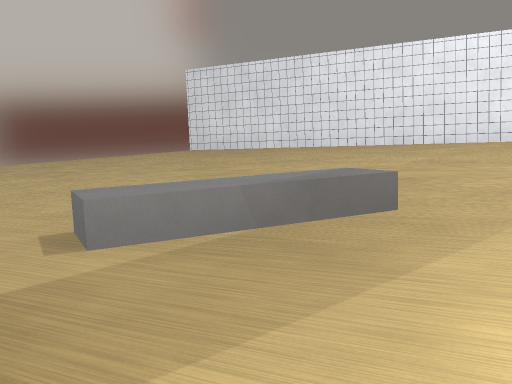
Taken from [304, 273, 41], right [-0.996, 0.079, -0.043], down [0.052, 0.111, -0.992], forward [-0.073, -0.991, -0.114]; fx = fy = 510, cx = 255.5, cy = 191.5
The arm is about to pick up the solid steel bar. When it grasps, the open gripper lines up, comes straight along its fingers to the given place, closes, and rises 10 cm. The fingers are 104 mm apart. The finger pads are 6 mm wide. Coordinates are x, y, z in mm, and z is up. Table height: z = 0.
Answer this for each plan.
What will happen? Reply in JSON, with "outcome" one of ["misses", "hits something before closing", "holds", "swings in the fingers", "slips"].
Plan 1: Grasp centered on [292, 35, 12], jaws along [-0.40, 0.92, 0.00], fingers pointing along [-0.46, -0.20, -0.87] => {"outcome": "holds"}
